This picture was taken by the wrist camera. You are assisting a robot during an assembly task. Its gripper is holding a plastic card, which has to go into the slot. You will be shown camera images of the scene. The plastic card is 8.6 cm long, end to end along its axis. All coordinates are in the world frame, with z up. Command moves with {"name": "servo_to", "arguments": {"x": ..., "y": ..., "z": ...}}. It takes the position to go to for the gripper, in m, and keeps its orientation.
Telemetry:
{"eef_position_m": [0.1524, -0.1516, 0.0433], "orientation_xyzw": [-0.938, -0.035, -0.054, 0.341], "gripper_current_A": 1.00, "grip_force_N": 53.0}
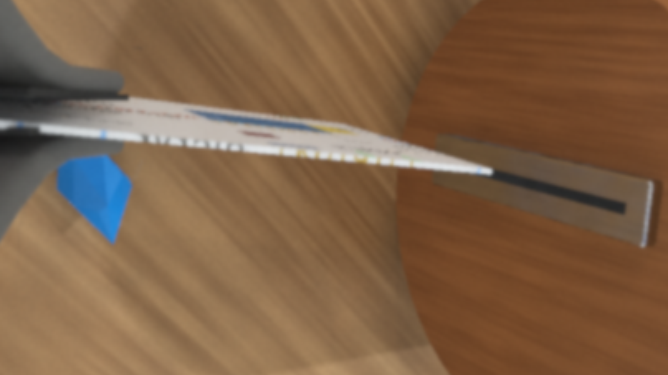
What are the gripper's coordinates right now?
[0.1524, -0.1516, 0.0433]
